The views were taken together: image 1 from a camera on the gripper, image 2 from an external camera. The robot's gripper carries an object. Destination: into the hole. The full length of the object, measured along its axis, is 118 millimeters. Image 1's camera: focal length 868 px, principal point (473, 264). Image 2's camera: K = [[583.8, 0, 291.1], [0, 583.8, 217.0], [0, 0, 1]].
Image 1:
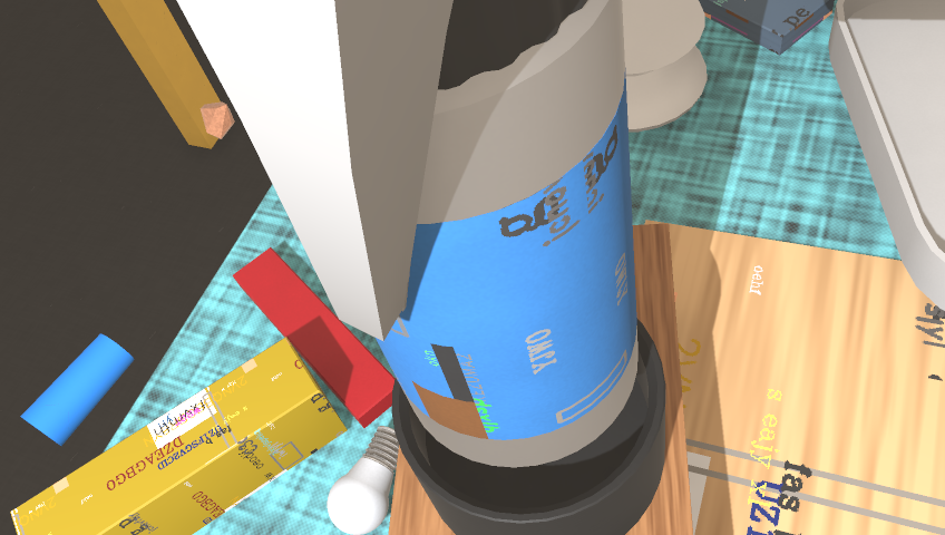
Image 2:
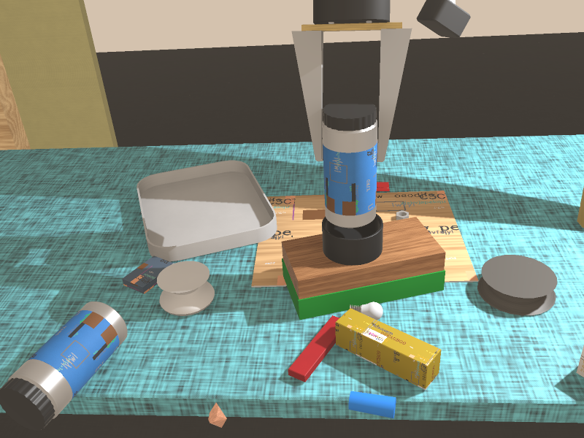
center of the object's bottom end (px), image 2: (350, 215)
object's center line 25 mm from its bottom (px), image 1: (503, 300)
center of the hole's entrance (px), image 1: (525, 386)
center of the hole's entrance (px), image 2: (352, 222)
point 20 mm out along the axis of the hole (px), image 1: (513, 344)
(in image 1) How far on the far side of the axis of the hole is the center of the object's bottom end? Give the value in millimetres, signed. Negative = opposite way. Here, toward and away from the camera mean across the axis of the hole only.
+1.8
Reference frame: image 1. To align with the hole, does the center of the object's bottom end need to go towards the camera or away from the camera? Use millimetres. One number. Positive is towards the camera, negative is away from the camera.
+1.8
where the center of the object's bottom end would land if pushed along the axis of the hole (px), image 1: (525, 379)
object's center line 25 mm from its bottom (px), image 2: (350, 194)
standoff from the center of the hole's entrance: 9.6 mm
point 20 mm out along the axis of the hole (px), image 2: (352, 206)
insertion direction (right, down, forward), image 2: [0.06, 0.85, 0.52]
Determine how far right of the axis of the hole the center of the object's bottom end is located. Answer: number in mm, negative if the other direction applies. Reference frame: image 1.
+0.5
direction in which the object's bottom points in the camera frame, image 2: [0.06, 0.85, 0.52]
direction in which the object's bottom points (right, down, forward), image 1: [0.17, 0.57, 0.80]
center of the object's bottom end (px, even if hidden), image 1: (519, 360)
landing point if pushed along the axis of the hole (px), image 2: (350, 223)
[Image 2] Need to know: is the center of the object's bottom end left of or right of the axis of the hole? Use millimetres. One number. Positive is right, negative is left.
-1.8
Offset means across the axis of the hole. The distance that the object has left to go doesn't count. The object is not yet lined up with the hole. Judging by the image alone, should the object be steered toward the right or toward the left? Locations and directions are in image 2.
Toward the right
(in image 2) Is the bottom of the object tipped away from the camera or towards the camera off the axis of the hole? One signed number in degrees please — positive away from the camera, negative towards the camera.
0
